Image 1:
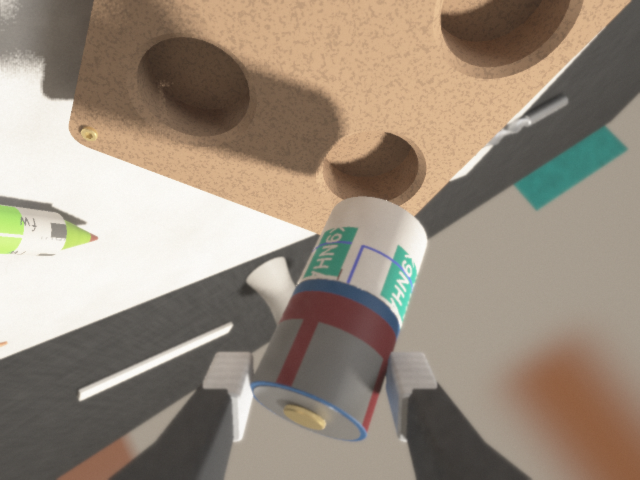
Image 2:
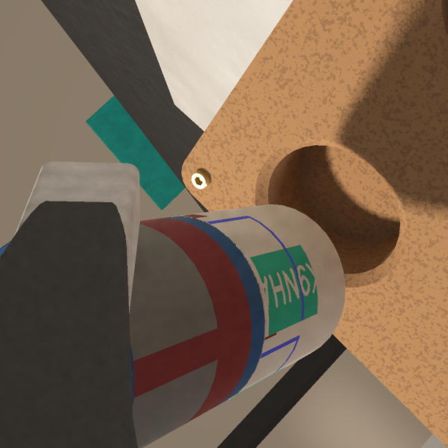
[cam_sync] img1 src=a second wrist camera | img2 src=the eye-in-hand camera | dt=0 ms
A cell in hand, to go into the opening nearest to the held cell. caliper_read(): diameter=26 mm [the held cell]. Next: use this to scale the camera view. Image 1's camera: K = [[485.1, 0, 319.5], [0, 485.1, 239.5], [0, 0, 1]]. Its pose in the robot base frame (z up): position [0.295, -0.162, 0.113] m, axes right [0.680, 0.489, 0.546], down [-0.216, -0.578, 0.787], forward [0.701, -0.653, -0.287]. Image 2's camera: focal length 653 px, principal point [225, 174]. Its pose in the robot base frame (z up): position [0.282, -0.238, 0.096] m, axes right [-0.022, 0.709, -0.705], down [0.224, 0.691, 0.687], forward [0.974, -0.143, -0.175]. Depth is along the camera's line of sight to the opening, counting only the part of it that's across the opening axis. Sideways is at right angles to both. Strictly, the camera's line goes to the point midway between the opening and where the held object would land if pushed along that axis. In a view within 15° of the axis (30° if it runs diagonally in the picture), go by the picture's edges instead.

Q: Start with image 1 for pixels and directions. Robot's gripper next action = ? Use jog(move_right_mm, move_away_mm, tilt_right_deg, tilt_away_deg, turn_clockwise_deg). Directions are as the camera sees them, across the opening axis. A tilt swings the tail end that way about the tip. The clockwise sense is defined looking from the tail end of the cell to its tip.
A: jog(-0.3, 1.3, 22, -2, 0)
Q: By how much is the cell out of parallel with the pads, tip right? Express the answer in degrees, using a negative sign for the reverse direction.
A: 21.0
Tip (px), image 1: [377, 230]
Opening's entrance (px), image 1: [370, 175]
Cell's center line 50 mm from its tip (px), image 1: [305, 414]
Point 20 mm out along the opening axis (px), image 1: [375, 224]
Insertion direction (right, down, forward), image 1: [0.00, -0.75, 0.66]
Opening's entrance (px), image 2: [326, 216]
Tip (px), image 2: [274, 281]
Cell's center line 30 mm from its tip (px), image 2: [161, 318]
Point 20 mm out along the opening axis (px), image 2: [277, 267]
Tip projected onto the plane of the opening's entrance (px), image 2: [332, 218]
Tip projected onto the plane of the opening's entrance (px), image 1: [371, 171]
